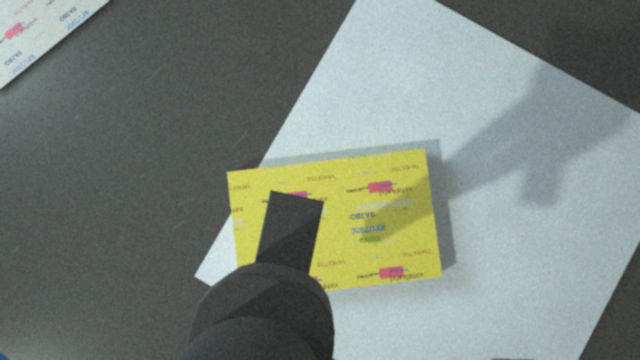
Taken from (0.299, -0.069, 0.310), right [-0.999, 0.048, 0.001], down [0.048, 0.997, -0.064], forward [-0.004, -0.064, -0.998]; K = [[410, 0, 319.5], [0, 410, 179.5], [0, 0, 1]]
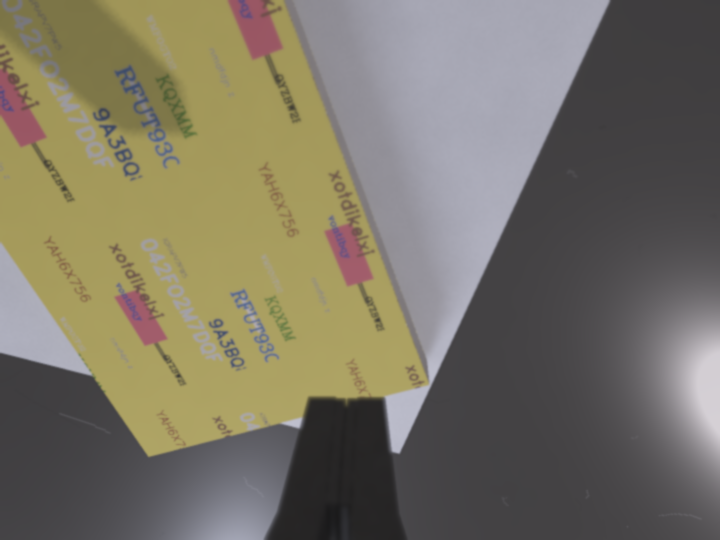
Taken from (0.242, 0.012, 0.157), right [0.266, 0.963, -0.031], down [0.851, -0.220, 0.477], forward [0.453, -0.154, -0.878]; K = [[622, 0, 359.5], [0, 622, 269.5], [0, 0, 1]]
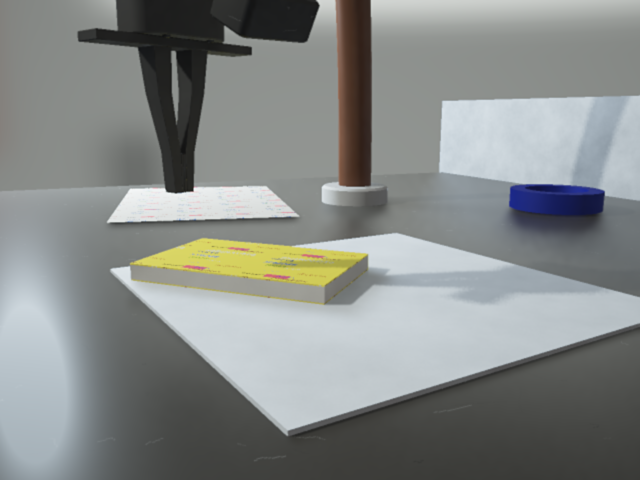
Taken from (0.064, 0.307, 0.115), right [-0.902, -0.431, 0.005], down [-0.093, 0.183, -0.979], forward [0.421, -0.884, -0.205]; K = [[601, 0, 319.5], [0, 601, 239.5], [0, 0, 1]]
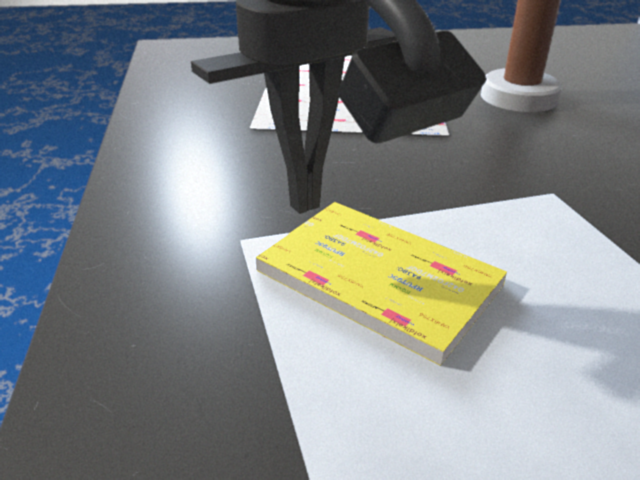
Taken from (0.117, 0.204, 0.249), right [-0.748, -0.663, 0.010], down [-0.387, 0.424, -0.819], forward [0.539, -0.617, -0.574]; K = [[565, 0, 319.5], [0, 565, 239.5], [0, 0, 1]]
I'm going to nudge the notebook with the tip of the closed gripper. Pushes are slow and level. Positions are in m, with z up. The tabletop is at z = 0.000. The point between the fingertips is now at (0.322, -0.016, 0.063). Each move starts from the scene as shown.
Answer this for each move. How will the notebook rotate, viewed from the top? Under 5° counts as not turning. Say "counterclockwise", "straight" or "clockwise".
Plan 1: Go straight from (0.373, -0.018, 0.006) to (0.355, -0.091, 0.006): clockwise
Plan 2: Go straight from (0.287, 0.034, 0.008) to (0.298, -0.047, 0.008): clockwise
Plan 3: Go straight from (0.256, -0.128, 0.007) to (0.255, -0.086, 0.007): clockwise
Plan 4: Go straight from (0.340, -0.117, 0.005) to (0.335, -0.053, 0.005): counterclockwise
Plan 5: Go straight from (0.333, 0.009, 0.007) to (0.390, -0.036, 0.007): clockwise
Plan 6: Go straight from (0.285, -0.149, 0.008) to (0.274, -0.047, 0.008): clockwise
